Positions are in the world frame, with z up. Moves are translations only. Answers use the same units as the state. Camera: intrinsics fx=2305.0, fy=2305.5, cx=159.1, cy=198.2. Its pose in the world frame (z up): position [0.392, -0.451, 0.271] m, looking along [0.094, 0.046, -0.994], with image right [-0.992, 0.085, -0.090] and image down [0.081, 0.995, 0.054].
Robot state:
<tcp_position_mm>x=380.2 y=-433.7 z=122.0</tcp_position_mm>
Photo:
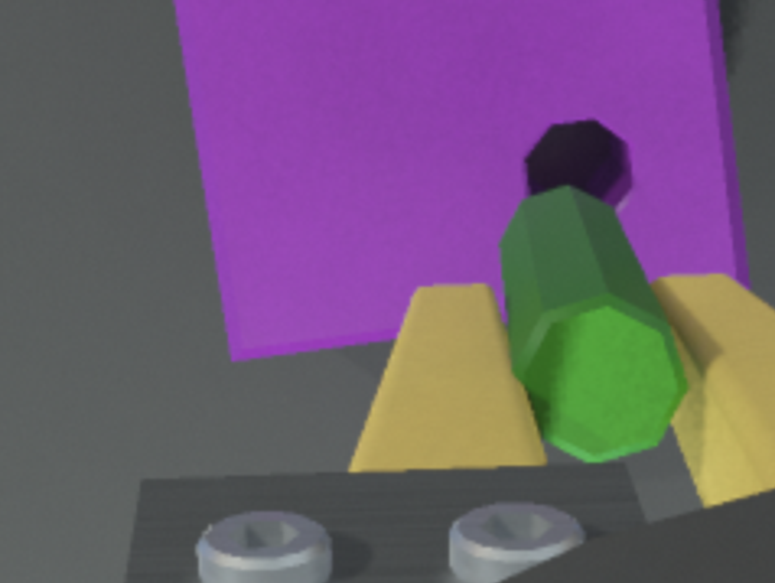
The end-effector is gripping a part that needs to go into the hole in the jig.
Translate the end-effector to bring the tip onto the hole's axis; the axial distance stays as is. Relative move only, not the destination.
x=-4.5 y=0.4 z=-0.1

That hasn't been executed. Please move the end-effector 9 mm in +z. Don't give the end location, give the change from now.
x=0.0 y=0.0 z=9.0
